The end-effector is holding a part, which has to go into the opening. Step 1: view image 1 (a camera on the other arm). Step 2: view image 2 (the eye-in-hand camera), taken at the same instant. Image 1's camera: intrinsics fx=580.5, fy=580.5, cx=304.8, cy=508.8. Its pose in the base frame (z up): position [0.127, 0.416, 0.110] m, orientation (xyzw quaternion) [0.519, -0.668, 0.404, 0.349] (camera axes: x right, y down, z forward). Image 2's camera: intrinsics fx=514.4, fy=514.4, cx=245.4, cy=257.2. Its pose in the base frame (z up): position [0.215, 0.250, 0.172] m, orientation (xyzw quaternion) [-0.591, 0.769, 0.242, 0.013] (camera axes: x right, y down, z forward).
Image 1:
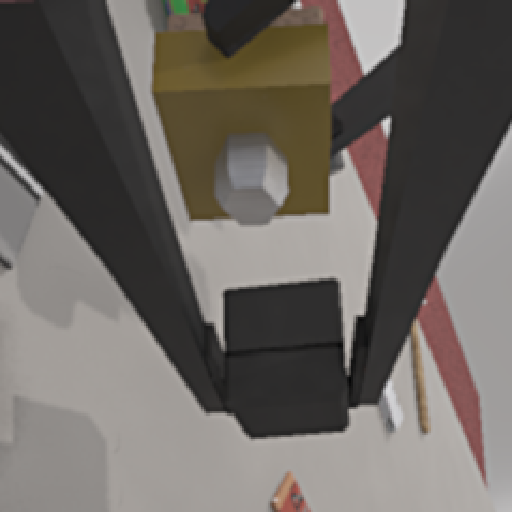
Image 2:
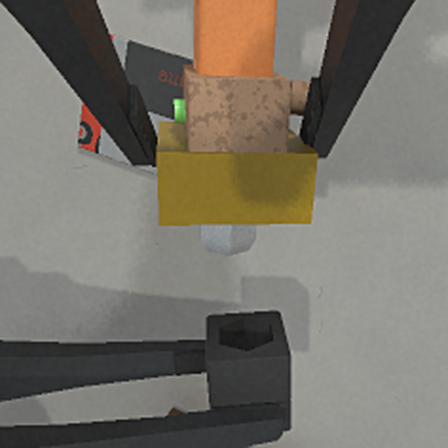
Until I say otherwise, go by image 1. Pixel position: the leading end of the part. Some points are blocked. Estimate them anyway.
(251, 207)
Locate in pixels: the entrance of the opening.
(286, 310)
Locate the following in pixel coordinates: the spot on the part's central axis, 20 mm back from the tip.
(251, 131)
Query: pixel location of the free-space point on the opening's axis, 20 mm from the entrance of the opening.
(282, 224)
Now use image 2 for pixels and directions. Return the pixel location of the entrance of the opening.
(245, 333)
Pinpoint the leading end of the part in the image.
(226, 246)
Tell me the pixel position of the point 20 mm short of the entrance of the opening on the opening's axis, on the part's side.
(242, 262)
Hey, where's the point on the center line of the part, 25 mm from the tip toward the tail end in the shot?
(229, 145)
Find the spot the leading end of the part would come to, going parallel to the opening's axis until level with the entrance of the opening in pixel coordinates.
(231, 322)
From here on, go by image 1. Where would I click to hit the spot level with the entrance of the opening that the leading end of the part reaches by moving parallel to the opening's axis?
(254, 304)
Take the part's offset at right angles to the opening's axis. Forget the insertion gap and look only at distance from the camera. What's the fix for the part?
Move it away from the camera.
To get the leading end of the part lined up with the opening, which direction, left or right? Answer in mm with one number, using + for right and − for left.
6.4
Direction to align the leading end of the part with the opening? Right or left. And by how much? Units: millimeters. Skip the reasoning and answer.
6.4 mm right
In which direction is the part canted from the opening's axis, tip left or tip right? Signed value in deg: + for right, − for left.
-1
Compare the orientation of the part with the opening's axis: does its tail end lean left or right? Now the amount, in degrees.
1° right
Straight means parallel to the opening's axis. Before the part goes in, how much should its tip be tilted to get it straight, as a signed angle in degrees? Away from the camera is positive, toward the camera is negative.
+4°
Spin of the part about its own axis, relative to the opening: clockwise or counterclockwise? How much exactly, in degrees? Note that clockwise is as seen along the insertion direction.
4° counterclockwise
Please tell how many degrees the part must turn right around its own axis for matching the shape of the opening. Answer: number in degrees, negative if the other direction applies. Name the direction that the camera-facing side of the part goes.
-4
